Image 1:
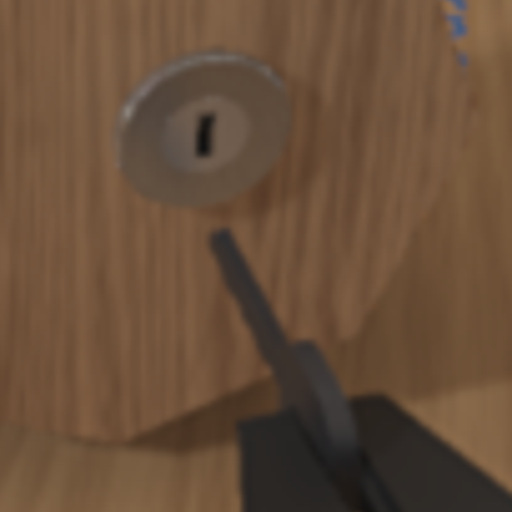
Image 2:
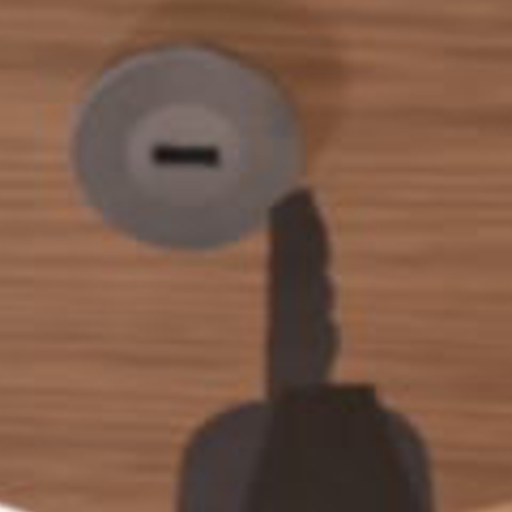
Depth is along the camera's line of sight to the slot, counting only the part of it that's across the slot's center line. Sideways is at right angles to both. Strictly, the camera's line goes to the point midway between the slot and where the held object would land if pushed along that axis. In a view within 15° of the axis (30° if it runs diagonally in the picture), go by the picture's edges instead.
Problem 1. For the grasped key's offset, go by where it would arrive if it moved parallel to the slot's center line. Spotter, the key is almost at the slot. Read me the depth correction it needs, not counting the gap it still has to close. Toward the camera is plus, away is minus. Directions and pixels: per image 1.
+12 mm
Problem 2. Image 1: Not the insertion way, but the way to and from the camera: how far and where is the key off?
12 mm too far from the camera
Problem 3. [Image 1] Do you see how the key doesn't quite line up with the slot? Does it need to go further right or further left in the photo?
It needs to go further right.
